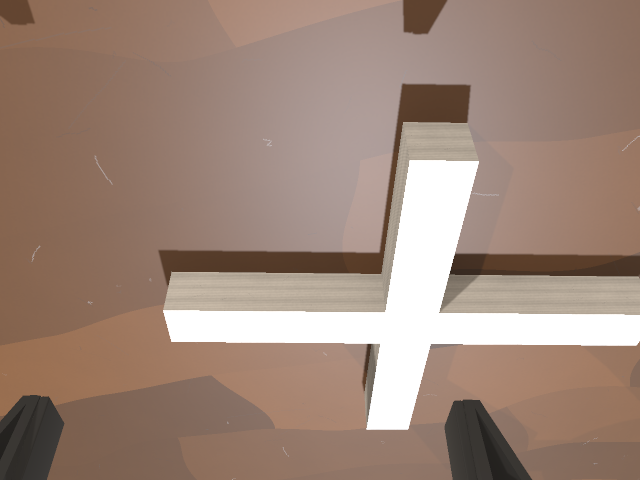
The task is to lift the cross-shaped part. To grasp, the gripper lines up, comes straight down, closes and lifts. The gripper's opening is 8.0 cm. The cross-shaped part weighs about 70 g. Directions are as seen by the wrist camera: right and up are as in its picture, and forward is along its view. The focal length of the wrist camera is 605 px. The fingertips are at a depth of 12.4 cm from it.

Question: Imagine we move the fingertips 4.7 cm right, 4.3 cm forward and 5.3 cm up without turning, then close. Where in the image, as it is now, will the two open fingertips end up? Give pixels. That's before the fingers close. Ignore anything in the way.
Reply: (294, 174) and (583, 179)

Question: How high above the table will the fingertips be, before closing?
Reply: 0.5 cm

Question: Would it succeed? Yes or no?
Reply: Yes
